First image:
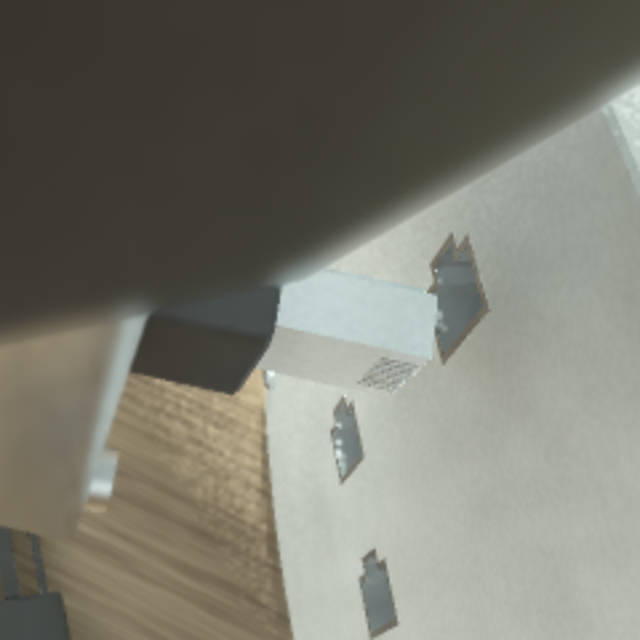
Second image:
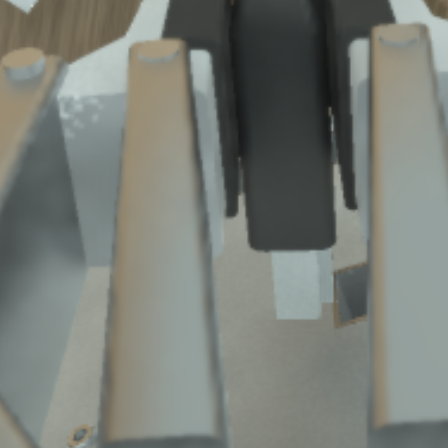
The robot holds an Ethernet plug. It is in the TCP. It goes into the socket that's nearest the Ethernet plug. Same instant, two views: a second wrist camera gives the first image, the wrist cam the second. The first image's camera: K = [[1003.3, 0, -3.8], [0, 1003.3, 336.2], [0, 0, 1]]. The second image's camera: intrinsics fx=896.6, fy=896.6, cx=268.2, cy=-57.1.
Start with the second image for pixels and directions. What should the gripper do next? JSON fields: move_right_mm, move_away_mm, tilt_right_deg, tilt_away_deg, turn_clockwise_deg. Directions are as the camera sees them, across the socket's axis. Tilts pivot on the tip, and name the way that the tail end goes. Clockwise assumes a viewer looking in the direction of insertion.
{"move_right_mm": 8.8, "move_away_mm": 4.5, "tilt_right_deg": -15, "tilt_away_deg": 7, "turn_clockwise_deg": -3}
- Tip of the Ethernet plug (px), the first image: (413, 349)
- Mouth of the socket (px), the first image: (454, 302)
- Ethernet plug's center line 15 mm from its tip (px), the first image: (262, 316)
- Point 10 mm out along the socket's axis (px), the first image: (360, 308)
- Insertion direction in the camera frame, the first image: [1.00, -0.07, -0.05]
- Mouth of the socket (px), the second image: (357, 292)
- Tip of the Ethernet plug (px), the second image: (298, 292)
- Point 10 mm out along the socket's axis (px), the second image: (337, 243)
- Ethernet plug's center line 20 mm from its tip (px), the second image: (291, 187)
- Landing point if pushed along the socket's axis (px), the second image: (315, 331)
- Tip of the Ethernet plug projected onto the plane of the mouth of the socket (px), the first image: (494, 343)
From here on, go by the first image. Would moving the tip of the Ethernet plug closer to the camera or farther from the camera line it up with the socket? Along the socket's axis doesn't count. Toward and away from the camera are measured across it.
Farther
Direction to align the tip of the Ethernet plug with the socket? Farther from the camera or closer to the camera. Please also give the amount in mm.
8.7 mm farther
